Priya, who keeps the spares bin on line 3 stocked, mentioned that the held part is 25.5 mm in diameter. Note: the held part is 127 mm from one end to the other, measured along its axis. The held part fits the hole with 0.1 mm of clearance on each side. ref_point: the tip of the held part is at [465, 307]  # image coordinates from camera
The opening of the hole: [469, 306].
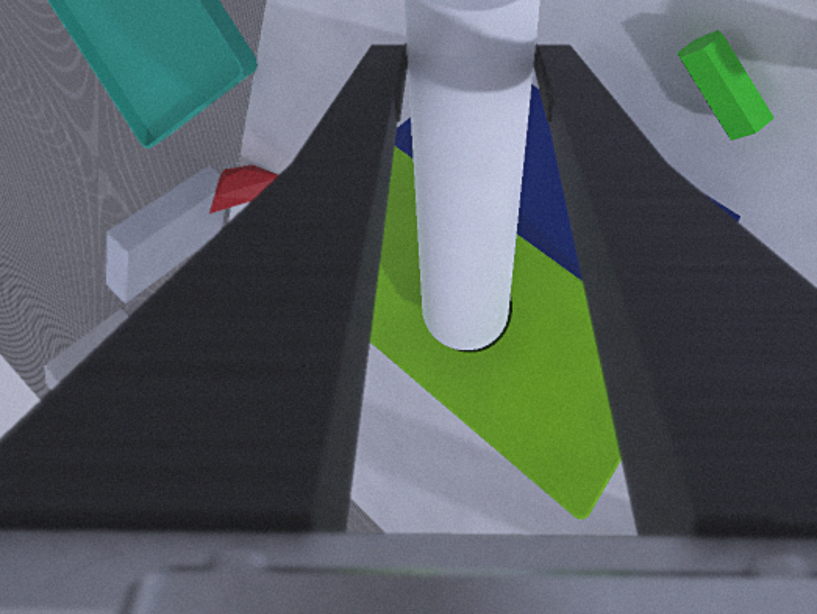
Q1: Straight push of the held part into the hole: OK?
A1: Not yet. Tilt the held part's back end 6 degrees to the left and 23 degrees toward the bottom of the picture, pivoting on its tip. Move the held part 1 mm to the right and 1 mm toward the top of the picture. Then push it straight in.
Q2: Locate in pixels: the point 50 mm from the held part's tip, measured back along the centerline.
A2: [467, 210]
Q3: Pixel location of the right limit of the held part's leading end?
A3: [508, 309]
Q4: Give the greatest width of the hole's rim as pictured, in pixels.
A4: 91 px
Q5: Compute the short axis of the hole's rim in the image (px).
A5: 84 px
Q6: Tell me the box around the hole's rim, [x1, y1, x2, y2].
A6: [427, 262, 512, 352]
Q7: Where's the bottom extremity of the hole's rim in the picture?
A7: [470, 352]
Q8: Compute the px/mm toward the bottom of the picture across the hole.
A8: 3.5
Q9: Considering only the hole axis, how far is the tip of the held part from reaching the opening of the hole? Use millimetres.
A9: Can't tell exactly from nearly end-on: roughly 0 to 22 mm. A side view would settle it.
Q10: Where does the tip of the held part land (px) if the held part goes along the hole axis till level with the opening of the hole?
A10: [467, 308]
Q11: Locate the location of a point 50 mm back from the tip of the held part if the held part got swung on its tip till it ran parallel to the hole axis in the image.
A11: [443, 290]
